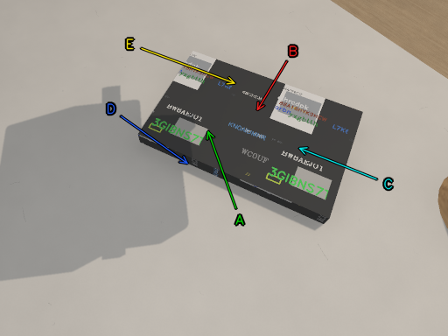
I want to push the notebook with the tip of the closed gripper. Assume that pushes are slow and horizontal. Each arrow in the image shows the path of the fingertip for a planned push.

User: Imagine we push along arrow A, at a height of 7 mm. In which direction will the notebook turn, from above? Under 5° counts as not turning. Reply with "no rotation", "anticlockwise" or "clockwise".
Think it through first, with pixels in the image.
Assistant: The push goes from (236, 208) to (208, 131).
In the image, it goes mostly up.
The center of mass is at (250, 127).
The push's line passes left of the center of mass.
Pushing up, left of the center of mass, turns it clockwise.
Answer: clockwise
